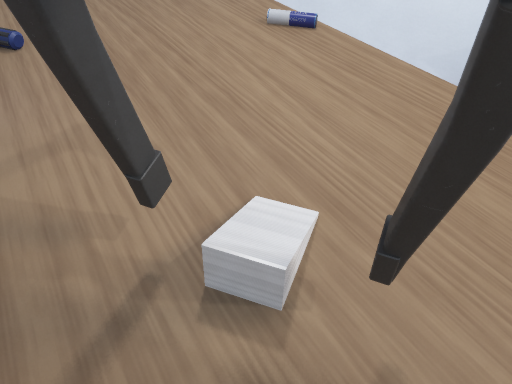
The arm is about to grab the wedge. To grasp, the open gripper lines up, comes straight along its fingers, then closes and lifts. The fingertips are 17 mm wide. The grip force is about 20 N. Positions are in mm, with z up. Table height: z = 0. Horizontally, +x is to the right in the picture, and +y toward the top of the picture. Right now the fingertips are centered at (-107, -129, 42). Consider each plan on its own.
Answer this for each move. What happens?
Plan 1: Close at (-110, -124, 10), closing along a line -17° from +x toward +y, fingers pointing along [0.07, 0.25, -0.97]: It's held firmly, and lifts cleanly.
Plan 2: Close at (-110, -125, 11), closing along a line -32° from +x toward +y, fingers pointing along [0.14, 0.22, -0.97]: It's held firmly, and lifts cleanly.
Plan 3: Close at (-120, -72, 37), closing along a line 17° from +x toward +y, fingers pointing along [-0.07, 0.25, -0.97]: The fingers miss it, and close on air.
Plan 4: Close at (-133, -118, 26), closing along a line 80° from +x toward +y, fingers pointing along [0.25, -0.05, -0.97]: It slips out of the fingers as they lift.
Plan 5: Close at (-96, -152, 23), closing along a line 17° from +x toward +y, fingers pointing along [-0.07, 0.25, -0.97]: It slips out as the fingers close.
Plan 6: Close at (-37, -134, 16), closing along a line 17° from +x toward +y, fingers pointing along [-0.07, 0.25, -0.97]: A finger hits the wedge on the way in.
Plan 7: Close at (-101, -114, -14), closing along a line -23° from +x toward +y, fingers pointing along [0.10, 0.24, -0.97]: A finger hits the table on the way in.
